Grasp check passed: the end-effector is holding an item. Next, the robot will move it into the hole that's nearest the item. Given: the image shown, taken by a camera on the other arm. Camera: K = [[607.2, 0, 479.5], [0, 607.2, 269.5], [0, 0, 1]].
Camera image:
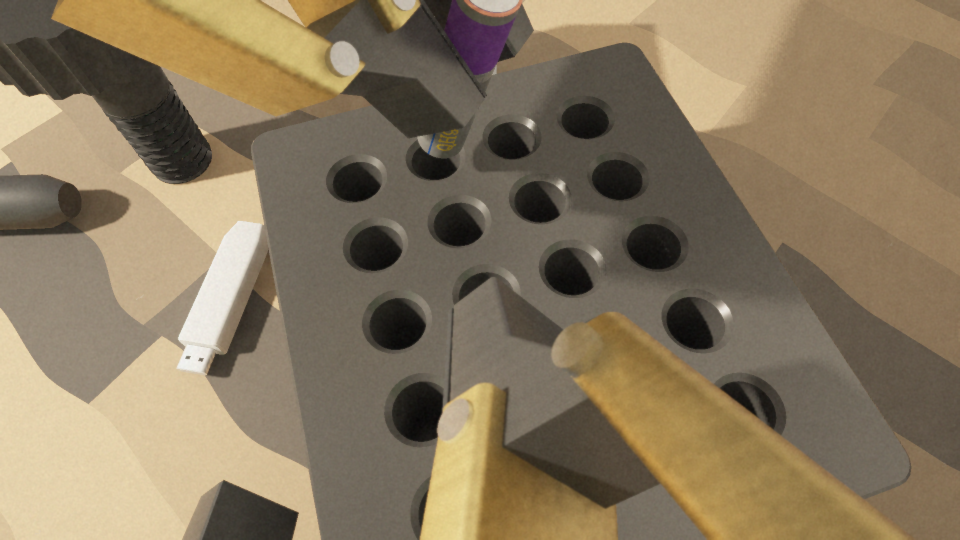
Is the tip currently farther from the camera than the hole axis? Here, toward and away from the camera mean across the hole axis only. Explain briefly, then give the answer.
Tip at (440, 138), hole at (435, 157)
Gap along the axis ≈ 7.4 mm
Pushed straight in, it lands at (443, 160)
Its miss has a component of 3.9 px closer to the camera
Scale that way ≈ 3.38 px/mm
Offset = 3.9 / 3.38 = 1.2 mm
So: no
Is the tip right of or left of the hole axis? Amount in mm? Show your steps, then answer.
Tip at (440, 138), hole at (435, 157)
Gap along the axis ≈ 7.4 mm
Pushed straight in, it lands at (443, 160)
Its miss has a component of 7.1 px right
Scale that way ≈ 4.32 px/mm
Offset = 7.1 / 4.32 = 1.6 mm
So: right, 1.6 mm
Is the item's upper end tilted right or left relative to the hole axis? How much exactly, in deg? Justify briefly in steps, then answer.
Tip at (440, 138)
30 mm back along its center line: (470, 47)
If it were straight, that would be at (427, 23)
The difference has a component of 40.1 px right
At about 5.67 px/mm, that's 40.1 / 5.67 = 7.1 mm
Its upper end leans asin(7.1 / 30) = 14° that way, so its tip points left
So: right, 14°
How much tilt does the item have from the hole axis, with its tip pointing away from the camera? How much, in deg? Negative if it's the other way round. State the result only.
11
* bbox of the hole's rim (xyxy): [411, 138, 460, 176]
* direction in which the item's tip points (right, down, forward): [-0.24, 0.33, 0.91]
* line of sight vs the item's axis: 33°
